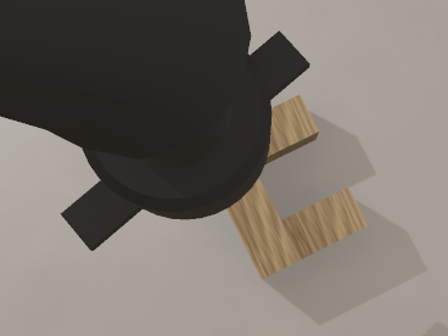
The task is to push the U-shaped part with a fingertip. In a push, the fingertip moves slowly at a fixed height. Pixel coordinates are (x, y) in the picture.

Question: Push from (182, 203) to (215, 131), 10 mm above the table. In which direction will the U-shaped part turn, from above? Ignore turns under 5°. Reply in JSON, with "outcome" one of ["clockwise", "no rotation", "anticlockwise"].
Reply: {"outcome": "clockwise"}

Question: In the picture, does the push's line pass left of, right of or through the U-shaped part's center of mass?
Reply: Left of it

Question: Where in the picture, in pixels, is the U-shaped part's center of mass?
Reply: (273, 191)
